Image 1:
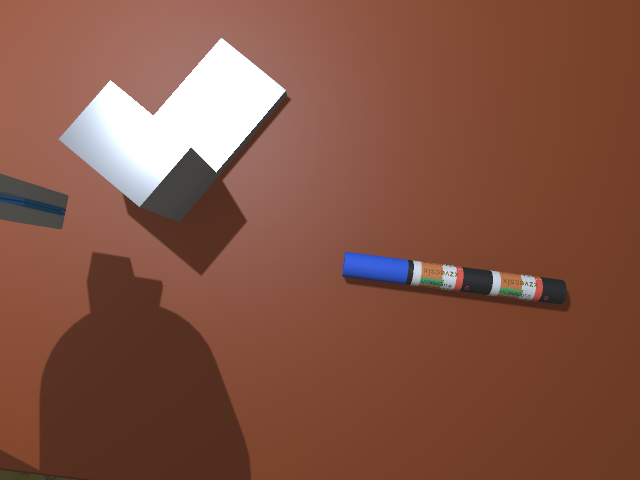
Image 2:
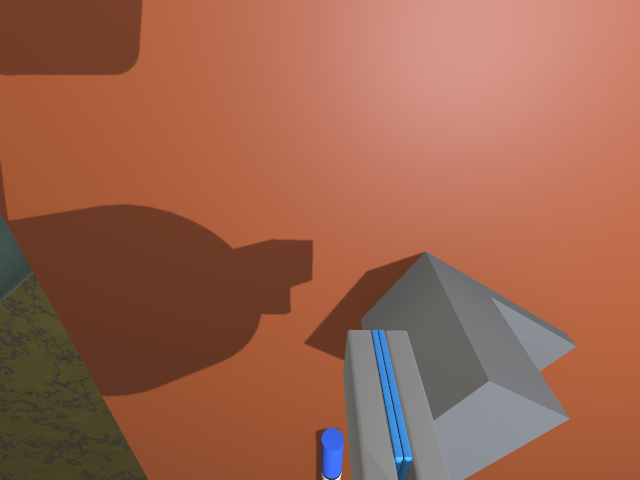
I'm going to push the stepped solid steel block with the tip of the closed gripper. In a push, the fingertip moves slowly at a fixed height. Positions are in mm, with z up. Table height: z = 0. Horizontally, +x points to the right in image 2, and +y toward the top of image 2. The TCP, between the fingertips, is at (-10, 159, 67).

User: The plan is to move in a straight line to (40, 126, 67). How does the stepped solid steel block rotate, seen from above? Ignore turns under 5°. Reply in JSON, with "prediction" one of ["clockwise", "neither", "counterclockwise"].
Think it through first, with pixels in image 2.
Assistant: The push goes from (373, 353) to (496, 411).
In image 2, it goes mostly right.
The center of mass is at (452, 354). Projected to the push's height, it's at (483, 428).
The push's line passes above the center of mass.
Pushing right, above the center of mass, turns it clockwise.
Answer: {"prediction": "clockwise"}

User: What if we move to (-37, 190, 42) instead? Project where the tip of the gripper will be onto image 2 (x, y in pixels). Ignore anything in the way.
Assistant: (291, 234)

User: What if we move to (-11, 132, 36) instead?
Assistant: (354, 339)

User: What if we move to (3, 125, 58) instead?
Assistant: (393, 392)
